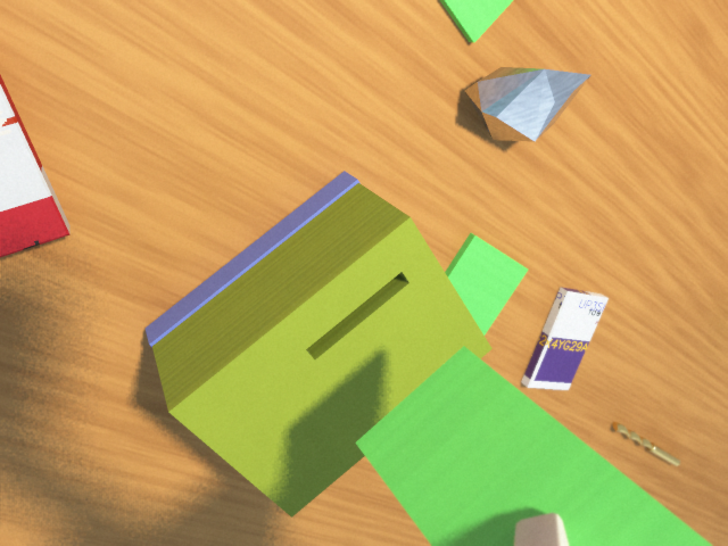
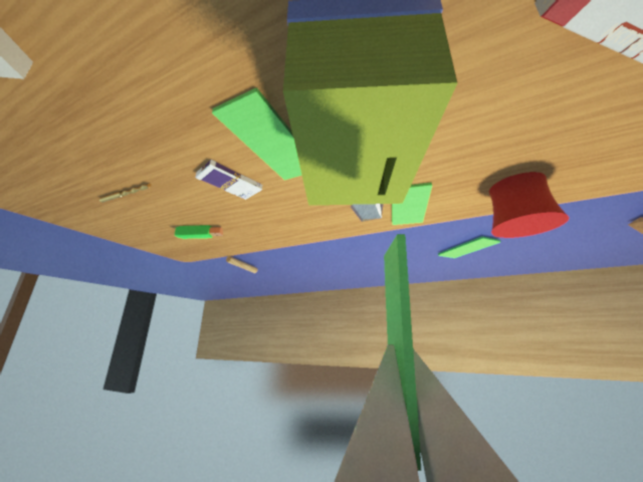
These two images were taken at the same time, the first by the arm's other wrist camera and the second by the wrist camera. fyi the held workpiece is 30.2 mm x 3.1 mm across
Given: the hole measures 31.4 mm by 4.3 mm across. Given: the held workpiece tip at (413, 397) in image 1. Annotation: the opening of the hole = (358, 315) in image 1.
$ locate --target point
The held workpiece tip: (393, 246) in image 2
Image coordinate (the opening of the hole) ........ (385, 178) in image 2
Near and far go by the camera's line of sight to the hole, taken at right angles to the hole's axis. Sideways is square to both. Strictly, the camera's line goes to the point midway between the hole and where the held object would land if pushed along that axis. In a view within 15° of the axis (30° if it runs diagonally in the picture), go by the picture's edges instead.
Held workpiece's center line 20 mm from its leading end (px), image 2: (395, 294)
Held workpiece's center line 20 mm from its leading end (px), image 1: (468, 454)
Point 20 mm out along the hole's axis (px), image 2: (389, 216)
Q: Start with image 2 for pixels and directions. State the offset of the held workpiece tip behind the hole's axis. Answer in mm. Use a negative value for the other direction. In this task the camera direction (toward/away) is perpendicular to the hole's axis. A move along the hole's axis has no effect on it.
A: -2.8
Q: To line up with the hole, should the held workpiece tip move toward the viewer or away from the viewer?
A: Away
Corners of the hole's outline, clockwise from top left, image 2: (386, 157), (397, 157), (385, 195), (377, 195)
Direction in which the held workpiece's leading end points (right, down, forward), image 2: [0.03, -0.95, 0.31]
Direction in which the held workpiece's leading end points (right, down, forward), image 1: [-0.44, -0.37, 0.82]
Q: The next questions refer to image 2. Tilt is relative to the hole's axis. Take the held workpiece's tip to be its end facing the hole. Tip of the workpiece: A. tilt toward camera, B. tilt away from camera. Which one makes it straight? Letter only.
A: B
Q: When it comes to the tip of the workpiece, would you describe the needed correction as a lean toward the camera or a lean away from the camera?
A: Away
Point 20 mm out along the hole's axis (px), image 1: (392, 353)
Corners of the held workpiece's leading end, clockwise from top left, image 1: (354, 442), (463, 345), (469, 354), (362, 450)
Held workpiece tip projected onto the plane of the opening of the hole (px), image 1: (349, 323)
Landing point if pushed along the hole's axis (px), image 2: (386, 175)
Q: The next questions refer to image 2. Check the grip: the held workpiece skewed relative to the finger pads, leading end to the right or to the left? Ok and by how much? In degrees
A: 1.5° right
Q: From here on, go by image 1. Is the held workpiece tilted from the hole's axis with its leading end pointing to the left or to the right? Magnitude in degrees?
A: 2.5° left
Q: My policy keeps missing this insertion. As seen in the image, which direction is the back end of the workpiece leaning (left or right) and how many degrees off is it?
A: Right, 2.5 degrees
